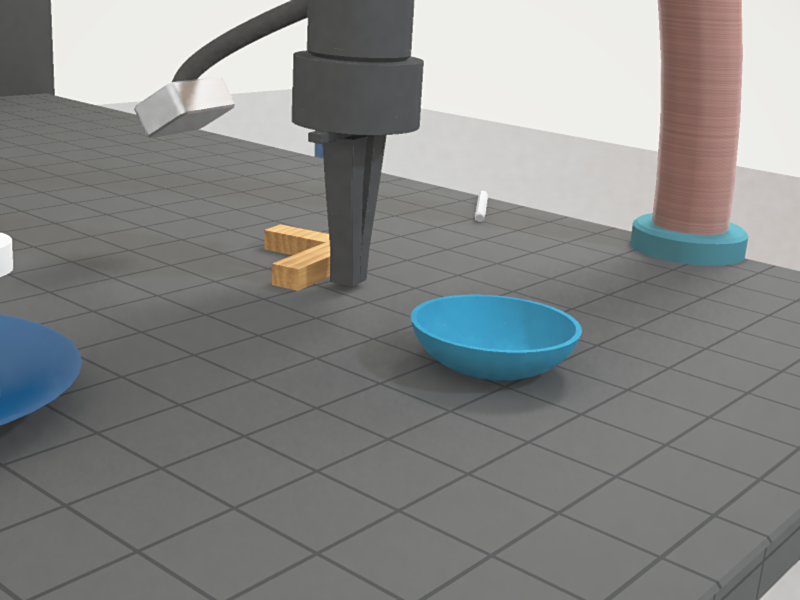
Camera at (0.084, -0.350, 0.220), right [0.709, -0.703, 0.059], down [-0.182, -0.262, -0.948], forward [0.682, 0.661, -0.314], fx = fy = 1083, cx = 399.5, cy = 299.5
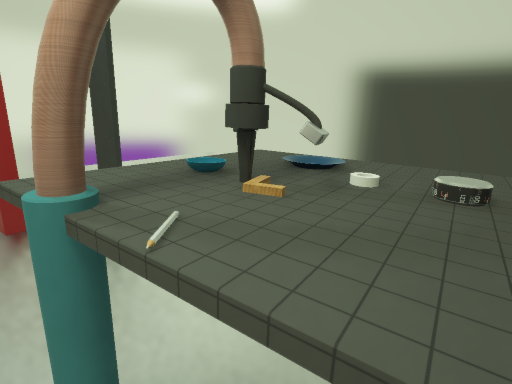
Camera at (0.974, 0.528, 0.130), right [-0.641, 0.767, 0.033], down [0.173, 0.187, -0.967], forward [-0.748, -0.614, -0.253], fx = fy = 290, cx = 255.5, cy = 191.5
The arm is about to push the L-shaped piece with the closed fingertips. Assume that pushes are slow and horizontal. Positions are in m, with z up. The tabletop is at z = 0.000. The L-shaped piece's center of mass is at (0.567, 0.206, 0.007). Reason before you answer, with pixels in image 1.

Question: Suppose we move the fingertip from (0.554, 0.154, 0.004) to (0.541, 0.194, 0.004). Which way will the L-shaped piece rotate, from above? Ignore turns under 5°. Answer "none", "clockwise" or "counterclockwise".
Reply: Center of mass: (313, 254)
Path: (348, 280) to (296, 269)
Looking along the push, its line passes 0.028 m left of the center of mass.
Pushing on the left turns it clockwise.
Answer: clockwise
